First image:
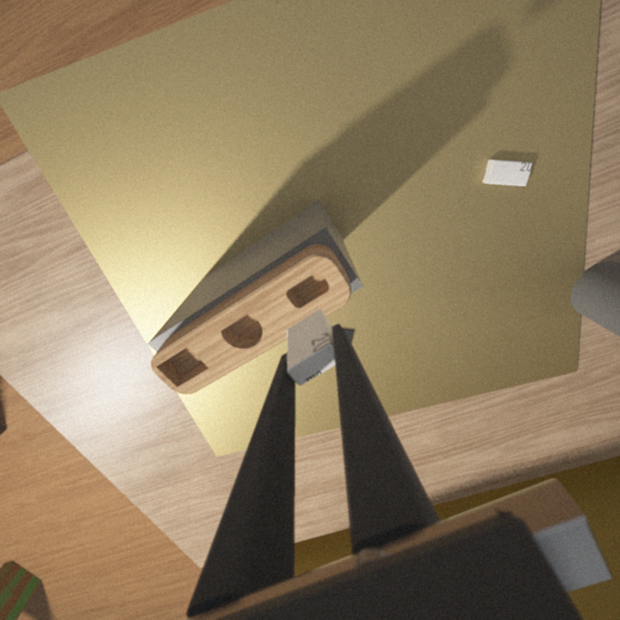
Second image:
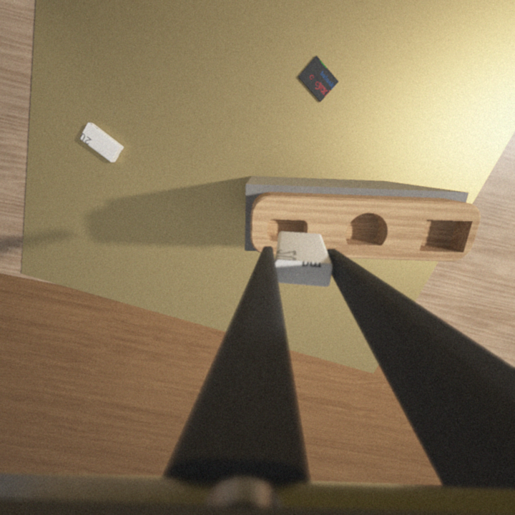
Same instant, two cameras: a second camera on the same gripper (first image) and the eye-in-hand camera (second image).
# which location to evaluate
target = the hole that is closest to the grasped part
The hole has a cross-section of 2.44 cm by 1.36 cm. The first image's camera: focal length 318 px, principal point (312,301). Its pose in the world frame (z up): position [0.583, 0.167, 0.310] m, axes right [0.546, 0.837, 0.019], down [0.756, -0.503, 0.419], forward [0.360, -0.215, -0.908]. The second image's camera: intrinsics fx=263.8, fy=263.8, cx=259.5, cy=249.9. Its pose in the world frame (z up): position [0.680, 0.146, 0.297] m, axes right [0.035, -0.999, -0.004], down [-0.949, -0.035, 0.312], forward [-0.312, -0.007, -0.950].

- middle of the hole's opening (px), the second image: (287,230)
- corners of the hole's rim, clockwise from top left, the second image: (267,218), (308,220), (306,242), (266,240)
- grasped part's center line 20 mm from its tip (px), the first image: (311,345)
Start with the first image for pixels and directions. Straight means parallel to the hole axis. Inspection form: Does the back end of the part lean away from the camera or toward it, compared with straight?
The back end leans 5° toward the camera.
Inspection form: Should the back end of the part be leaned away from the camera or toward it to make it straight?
The back end should be leaned 5° away from the camera.
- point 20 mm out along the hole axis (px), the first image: (307,306)
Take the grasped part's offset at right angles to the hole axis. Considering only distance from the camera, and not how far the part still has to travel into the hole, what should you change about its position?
Move it closer to the camera
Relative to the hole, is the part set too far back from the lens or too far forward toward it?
Too far back from the lens, 4.0 mm.
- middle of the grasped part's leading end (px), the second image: (299,241)
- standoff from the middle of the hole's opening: 34.0 mm
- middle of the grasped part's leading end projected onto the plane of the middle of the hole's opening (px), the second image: (291,225)
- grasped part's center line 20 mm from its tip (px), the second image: (300,256)
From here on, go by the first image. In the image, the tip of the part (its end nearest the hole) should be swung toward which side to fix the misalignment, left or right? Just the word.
right
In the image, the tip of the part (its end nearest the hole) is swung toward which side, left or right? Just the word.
left
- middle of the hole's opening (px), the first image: (307,290)
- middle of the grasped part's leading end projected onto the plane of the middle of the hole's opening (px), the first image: (307,297)
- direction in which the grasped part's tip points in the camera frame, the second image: [0.11, -0.34, 0.93]
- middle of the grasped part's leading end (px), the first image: (308,326)
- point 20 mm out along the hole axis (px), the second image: (290,239)
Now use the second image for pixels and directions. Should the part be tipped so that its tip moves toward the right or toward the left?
Its tip should move toward the left.
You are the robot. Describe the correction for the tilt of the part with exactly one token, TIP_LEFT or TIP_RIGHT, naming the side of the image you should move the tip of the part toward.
TIP_LEFT
